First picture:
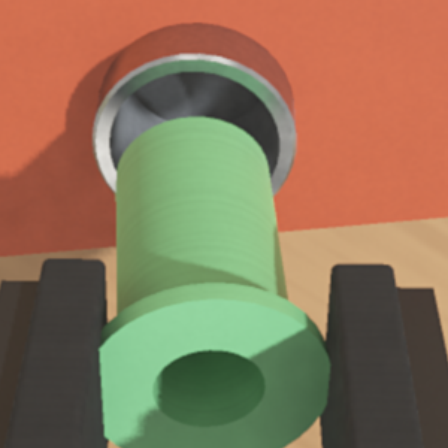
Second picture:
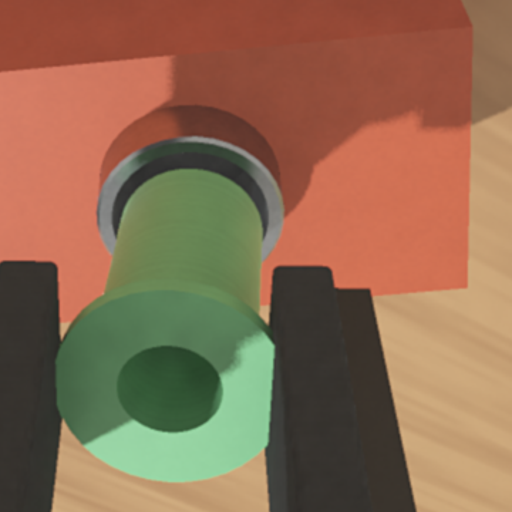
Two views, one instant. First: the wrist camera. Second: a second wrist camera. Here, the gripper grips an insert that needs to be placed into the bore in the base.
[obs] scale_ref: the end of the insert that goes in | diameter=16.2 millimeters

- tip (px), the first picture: (192, 179)
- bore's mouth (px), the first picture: (194, 146)
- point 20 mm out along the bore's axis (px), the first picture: (189, 256)
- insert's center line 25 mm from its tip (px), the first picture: (206, 350)
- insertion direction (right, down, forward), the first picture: [0.00, -0.54, 0.84]
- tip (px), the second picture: (191, 232)
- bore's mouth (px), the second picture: (190, 219)
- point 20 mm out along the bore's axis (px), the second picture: (191, 328)
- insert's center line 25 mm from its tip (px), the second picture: (173, 360)
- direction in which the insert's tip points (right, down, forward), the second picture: [0.07, -0.46, 0.89]
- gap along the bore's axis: 0.004 m
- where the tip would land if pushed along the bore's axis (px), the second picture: (191, 210)
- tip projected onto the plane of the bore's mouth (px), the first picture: (193, 156)

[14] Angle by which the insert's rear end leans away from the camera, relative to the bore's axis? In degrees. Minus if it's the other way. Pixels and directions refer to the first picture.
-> 5

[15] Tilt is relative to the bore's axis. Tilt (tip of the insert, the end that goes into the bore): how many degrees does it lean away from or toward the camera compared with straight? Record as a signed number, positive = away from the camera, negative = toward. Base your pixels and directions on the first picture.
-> -5°

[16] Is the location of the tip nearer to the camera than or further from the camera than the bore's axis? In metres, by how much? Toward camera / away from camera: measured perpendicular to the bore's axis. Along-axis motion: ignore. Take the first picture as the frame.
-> further, 0.001 m

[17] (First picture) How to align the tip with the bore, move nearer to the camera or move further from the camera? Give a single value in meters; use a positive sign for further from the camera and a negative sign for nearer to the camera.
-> -0.001

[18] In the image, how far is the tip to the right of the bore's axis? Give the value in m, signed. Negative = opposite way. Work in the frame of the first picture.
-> 0.000

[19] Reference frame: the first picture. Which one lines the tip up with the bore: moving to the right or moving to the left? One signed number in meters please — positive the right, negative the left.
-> 0.000

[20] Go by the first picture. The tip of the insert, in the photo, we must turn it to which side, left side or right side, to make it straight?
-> right

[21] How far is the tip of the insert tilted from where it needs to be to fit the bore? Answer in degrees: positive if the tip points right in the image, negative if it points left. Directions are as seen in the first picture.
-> -5°
